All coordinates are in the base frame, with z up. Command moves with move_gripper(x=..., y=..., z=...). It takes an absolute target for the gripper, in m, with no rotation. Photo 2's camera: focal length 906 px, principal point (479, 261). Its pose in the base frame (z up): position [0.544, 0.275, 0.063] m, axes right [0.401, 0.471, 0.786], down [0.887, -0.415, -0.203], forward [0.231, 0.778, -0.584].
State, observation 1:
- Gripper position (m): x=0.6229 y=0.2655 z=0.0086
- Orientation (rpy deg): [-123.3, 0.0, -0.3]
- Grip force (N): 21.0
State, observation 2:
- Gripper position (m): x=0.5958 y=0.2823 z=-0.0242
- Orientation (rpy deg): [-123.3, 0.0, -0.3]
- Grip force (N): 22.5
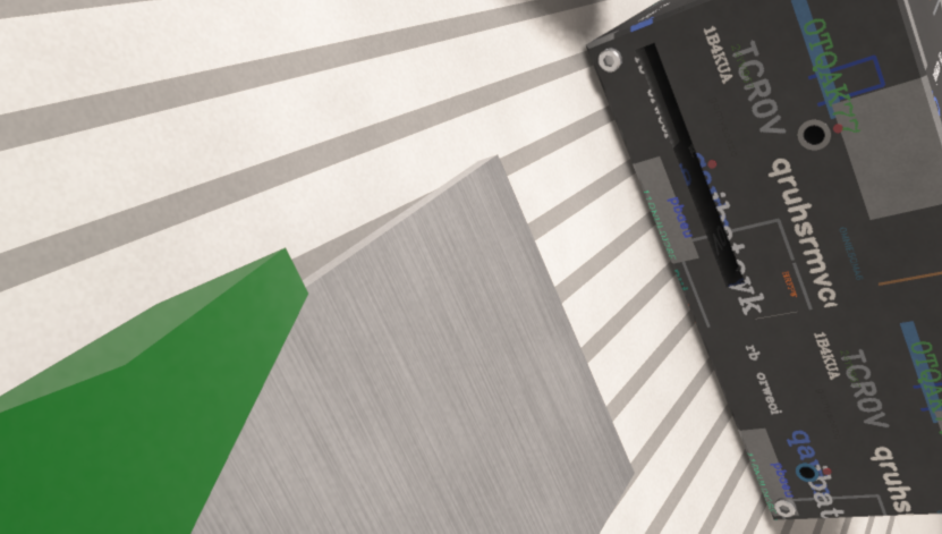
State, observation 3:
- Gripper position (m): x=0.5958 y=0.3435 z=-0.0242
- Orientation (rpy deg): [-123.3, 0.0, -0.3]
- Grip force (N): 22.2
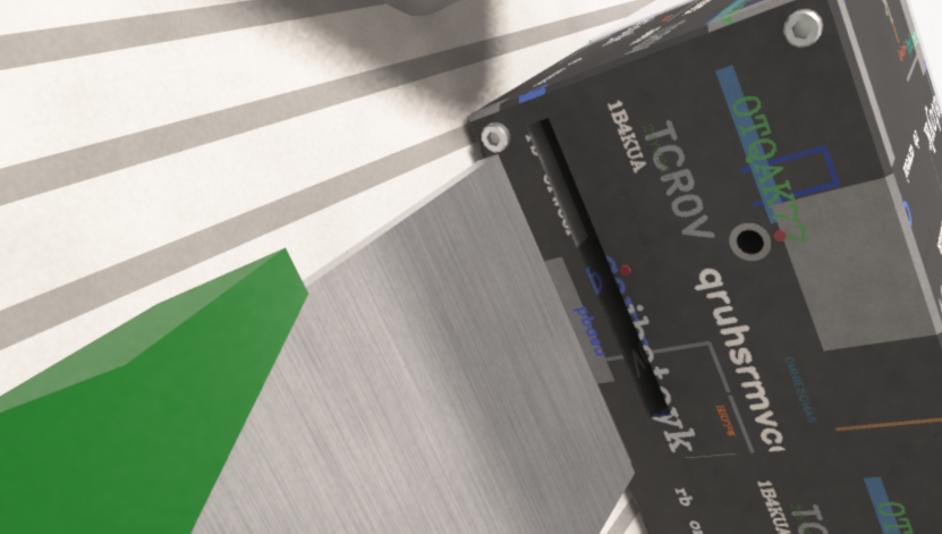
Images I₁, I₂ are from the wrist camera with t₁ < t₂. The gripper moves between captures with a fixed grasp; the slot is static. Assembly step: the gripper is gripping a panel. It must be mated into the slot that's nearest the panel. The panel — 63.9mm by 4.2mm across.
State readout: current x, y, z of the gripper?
x=0.5958 y=0.3435 z=-0.0242

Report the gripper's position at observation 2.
x=0.5958 y=0.2823 z=-0.0242

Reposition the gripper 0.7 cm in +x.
move_gripper(x=0.6028, y=0.3435, z=-0.0242)
